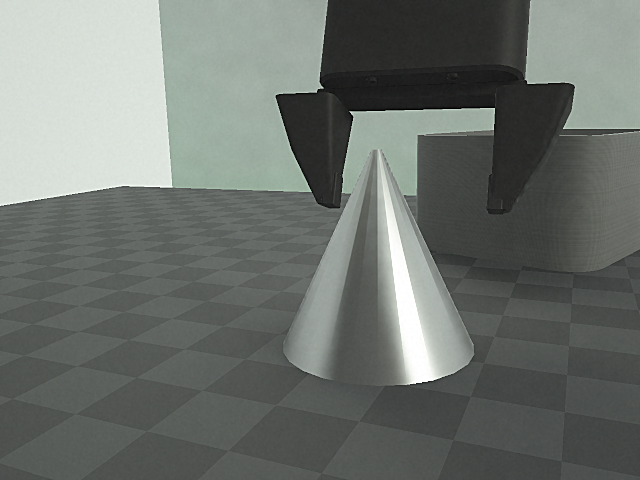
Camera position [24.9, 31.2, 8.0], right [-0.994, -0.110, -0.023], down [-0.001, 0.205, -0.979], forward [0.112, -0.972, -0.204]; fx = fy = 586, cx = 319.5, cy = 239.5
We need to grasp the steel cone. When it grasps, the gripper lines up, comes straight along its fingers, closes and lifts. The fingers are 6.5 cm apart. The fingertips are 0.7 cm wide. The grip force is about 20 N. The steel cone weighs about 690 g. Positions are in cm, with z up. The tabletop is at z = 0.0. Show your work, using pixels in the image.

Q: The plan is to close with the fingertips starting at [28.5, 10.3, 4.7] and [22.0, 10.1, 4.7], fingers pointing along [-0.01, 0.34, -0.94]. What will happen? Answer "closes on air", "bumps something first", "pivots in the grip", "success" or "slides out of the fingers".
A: Open fingertips: [288, 211] and [469, 209]
Their height above the table: 4.7 cm
Way in: clear.
The fingers overlap it by 0.6 cm from their tips.
They meet a corner or a slope.
That's too steep for friction to hold.
Answer: slides out of the fingers
